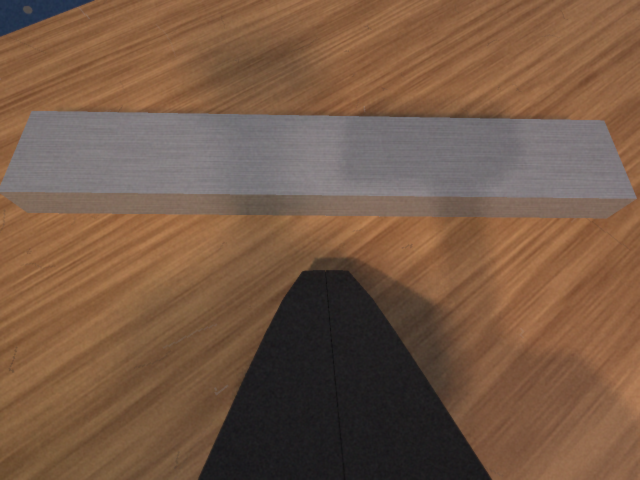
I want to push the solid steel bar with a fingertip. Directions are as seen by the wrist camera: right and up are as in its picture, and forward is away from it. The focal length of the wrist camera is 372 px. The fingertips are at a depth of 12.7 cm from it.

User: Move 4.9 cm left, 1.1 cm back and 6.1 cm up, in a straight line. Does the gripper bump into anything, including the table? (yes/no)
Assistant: no

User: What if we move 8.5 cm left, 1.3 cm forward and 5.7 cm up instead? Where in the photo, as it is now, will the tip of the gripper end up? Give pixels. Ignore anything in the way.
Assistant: [97, 121]

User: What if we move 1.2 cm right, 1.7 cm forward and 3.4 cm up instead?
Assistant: [355, 185]

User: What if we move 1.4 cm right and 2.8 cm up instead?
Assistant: [364, 196]

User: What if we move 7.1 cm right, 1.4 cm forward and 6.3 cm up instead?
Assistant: [511, 108]
